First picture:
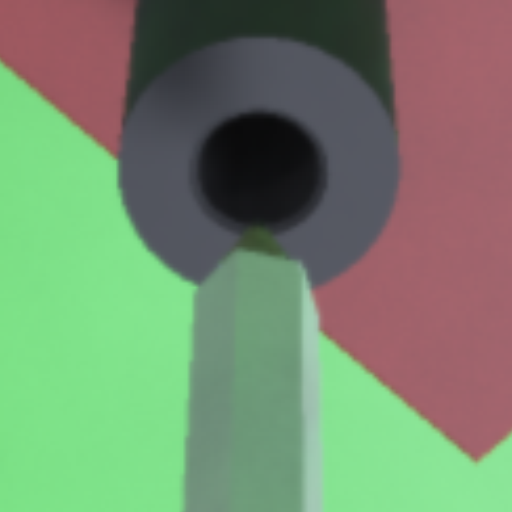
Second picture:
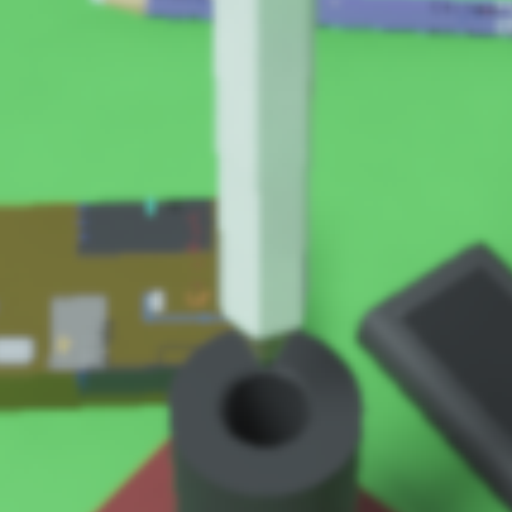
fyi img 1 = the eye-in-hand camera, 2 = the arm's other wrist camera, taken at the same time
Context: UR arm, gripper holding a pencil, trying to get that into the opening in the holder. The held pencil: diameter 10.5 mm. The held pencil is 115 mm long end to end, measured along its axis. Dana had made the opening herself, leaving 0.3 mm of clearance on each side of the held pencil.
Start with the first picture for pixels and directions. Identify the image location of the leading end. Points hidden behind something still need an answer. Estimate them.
[257, 225]
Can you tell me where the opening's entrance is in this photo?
[258, 173]
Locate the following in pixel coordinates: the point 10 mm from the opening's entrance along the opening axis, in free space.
[257, 224]
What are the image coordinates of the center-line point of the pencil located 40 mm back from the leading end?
[254, 474]
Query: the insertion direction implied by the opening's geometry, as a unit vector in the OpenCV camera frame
[0.02, -0.62, 0.78]
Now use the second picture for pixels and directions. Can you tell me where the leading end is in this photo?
[266, 364]
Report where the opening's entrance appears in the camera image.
[266, 406]
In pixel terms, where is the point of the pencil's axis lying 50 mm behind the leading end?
[266, 105]
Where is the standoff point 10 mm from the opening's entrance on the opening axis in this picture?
[266, 365]
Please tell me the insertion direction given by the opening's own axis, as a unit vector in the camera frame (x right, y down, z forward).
[-0.01, 0.61, 0.79]
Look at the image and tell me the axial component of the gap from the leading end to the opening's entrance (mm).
10 mm
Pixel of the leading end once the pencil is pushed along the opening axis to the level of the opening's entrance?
[266, 406]
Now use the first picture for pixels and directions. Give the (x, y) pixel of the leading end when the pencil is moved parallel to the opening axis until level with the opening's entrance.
[258, 173]
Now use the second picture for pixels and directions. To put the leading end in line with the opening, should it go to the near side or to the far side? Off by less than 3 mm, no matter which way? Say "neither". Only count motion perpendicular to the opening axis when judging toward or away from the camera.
neither
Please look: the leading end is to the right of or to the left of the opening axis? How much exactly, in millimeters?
0 mm
